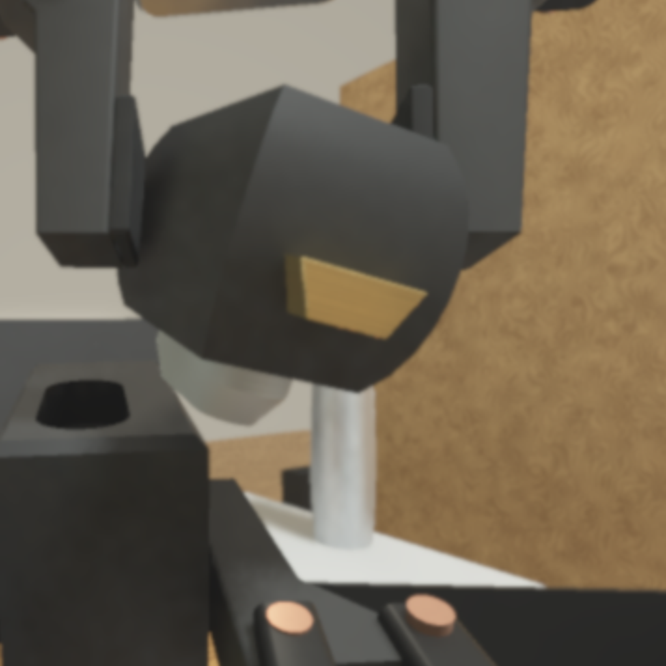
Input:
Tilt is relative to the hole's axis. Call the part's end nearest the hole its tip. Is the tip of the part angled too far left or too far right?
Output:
Too far left
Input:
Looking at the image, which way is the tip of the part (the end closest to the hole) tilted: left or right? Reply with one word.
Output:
left
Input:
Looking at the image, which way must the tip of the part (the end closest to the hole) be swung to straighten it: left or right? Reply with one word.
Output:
right
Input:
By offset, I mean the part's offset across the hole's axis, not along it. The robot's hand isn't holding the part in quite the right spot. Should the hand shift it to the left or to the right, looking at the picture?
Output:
It should shift it to the left.
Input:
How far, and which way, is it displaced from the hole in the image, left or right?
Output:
16 mm right
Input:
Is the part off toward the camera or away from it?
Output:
toward
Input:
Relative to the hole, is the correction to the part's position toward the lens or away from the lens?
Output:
Away from the lens
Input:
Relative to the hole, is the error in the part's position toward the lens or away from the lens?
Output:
Toward the lens
